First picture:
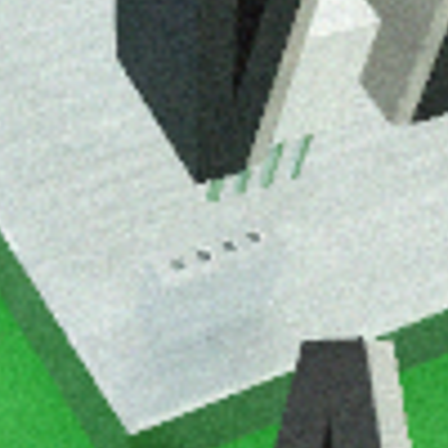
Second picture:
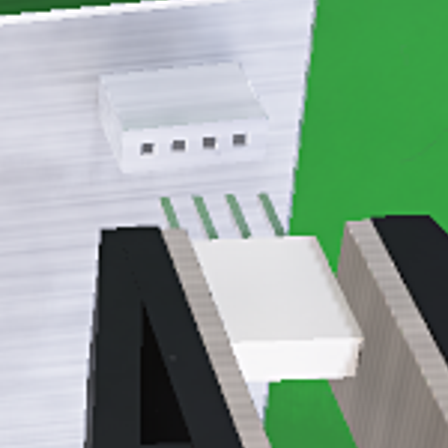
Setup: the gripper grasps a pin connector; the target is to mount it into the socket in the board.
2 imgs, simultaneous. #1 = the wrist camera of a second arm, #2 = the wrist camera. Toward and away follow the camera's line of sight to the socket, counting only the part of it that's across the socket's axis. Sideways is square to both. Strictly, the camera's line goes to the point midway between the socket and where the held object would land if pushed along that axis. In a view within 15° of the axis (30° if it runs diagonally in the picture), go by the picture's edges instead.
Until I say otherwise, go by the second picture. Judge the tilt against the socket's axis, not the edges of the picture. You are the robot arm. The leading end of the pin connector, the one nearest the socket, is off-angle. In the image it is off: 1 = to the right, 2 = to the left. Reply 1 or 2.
1
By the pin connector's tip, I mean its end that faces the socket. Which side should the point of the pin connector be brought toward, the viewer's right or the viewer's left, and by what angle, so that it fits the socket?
The viewer's left, 1.6°
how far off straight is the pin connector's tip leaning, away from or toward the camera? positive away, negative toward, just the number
+3.0°
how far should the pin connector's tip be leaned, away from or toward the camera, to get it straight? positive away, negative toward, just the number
-3.0°
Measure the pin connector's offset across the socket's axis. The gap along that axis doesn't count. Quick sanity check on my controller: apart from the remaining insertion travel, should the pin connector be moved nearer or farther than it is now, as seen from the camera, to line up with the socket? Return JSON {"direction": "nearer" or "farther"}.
{"direction": "farther"}
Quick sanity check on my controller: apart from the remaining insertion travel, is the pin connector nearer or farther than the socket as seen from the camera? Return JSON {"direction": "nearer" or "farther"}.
{"direction": "nearer"}
